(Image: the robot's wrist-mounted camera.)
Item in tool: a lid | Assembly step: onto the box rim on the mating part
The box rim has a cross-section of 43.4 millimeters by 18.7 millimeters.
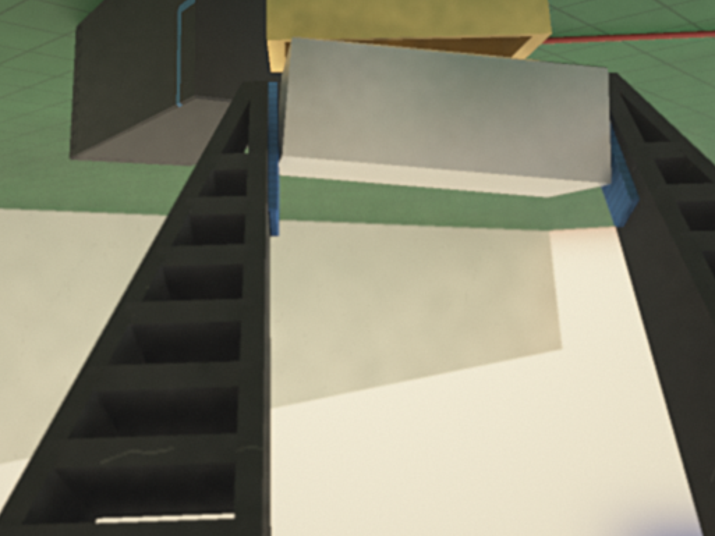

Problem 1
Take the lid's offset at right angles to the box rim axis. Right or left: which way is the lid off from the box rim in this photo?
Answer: It's off to the right.
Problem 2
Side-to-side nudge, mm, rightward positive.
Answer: -4.8 mm
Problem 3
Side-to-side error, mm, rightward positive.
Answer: 4.8 mm
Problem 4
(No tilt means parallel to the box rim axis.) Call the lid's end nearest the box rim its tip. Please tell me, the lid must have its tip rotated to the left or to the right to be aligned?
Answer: To the left.
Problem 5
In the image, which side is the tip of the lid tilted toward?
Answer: Right
